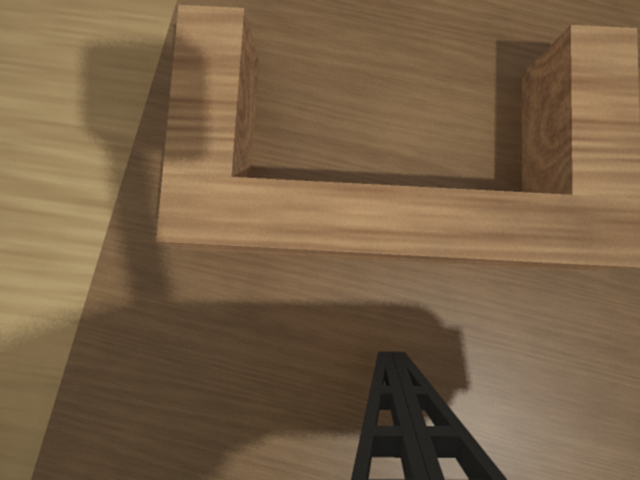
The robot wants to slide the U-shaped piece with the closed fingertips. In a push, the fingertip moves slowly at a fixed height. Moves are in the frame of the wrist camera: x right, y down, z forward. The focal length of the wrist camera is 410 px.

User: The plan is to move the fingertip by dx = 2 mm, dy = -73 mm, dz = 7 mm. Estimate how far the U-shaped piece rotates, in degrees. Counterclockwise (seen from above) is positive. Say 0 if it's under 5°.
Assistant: 0

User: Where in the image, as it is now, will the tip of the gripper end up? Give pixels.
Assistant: (393, 158)

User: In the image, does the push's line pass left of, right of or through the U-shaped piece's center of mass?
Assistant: Through it

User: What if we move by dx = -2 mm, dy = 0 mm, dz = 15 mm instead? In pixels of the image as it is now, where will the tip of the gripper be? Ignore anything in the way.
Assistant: (379, 346)

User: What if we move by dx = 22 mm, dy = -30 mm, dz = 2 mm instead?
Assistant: (451, 272)
